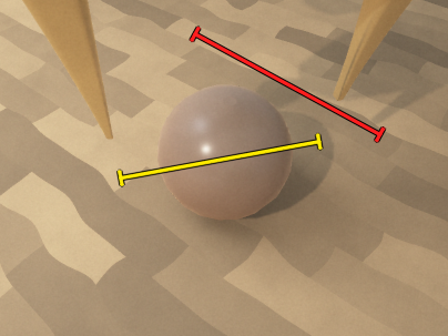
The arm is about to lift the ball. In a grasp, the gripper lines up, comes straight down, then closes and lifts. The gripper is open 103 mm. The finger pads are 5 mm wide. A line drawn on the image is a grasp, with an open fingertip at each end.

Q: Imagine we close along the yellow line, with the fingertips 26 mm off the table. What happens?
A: It's held firmly, and lifts cleanly.
